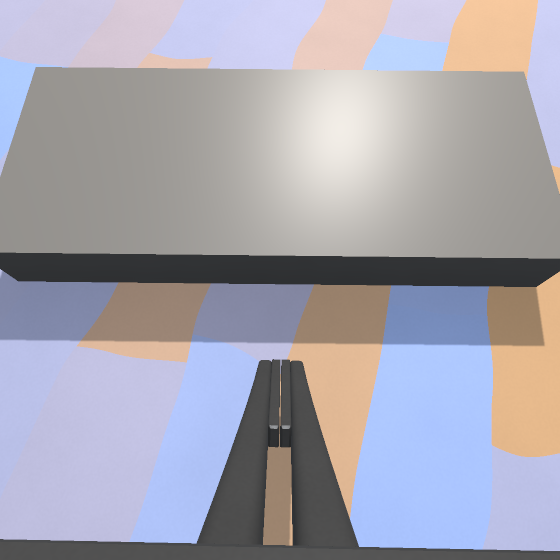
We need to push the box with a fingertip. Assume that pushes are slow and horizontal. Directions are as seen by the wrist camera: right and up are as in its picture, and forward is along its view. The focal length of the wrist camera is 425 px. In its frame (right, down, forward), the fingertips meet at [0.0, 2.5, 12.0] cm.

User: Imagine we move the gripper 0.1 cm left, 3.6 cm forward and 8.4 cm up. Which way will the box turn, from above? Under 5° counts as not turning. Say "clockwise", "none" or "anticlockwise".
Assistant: none

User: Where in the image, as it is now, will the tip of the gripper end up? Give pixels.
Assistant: [278, 118]
